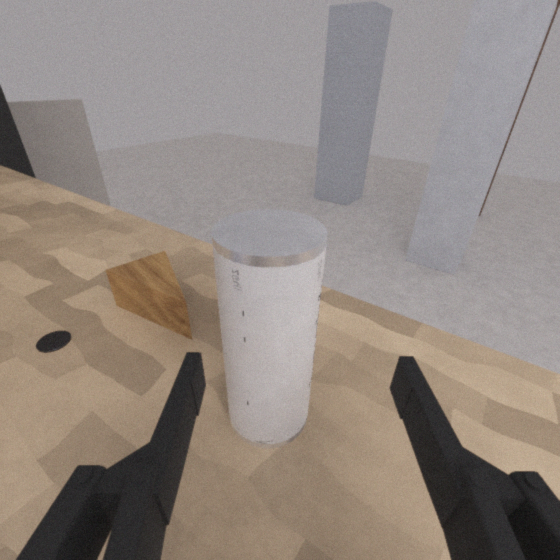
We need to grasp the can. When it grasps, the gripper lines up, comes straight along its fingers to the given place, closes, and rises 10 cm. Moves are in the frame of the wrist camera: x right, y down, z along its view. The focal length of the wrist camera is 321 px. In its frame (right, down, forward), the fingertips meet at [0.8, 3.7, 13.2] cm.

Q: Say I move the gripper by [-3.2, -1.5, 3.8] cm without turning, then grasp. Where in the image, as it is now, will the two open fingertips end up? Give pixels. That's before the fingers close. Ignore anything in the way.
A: [160, 320] and [307, 323]

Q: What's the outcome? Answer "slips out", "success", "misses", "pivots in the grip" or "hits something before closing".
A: hits something before closing

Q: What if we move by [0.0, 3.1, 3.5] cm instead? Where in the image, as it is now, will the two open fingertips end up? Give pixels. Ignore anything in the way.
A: [219, 410] and [369, 412]

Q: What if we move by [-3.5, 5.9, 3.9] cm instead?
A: [155, 459] and [301, 461]

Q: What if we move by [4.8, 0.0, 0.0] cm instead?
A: [322, 369] and [511, 372]

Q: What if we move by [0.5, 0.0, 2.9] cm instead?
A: [227, 353] and [383, 356]

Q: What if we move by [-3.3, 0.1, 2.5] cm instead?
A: [148, 356] and [309, 359]

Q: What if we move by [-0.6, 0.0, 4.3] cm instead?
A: [211, 347] and [354, 349]

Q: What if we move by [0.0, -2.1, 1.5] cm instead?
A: [211, 314] and [382, 317]

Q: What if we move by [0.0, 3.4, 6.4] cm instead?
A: [228, 395] and [356, 397]
